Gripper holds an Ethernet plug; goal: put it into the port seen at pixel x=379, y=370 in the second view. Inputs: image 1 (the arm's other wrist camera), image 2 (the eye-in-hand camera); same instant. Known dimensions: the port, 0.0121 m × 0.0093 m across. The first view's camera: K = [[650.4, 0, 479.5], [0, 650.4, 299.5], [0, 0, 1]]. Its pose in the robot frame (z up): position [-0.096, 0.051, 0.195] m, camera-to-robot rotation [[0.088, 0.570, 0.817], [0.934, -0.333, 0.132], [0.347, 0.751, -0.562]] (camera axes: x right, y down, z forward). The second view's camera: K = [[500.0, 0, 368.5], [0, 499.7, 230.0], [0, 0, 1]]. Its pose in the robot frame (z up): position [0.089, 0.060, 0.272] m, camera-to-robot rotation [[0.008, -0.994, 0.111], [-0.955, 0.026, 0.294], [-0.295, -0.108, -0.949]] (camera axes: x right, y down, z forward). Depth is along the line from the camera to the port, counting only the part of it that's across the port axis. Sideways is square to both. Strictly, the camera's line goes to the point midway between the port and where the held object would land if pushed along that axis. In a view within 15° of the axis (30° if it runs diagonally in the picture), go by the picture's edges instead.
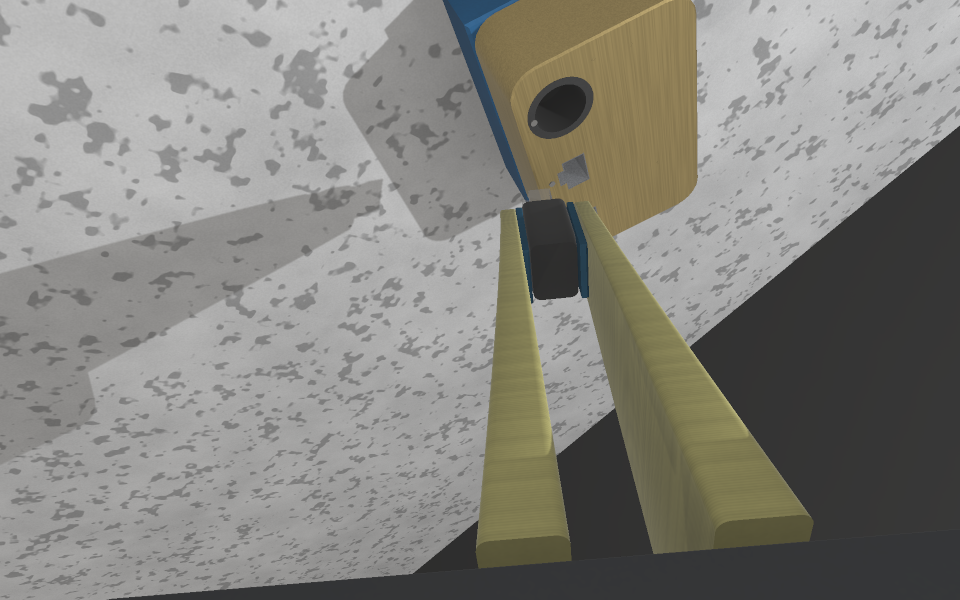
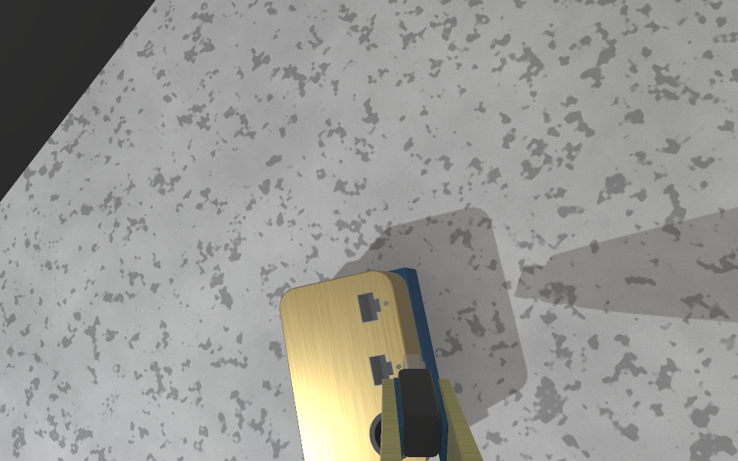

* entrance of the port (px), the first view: [576, 171]
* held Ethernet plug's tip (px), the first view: [539, 206]
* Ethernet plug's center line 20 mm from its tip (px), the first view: [546, 233]
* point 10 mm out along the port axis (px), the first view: [589, 192]
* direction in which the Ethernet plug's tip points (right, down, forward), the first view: [-0.01, -0.52, 0.85]
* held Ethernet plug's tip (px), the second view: [411, 366]
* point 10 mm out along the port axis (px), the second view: [373, 373]
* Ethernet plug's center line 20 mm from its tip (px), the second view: [415, 395]
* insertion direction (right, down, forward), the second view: [0.30, 0.11, 0.95]
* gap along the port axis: 6.0 mm
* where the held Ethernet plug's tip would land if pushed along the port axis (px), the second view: [414, 364]
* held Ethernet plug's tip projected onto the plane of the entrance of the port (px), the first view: [532, 193]

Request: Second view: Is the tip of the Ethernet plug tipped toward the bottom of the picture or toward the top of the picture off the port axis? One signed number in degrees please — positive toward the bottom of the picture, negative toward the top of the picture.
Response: -23

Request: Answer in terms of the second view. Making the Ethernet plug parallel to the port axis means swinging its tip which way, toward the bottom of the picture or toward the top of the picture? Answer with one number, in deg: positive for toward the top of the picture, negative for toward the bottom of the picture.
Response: -23

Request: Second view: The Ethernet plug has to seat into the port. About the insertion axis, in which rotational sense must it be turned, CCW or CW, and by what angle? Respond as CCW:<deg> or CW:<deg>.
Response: CCW:15

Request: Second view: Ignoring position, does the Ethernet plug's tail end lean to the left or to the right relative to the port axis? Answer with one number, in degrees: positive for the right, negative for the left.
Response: 16

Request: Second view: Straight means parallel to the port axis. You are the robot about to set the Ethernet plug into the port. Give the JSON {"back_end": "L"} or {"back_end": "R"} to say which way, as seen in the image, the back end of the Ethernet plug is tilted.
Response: {"back_end": "R"}

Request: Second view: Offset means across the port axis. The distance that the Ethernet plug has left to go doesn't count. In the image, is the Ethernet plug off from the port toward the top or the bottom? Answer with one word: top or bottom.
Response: top

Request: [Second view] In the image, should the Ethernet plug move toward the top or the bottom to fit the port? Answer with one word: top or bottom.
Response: bottom

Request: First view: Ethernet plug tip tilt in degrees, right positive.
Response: 6
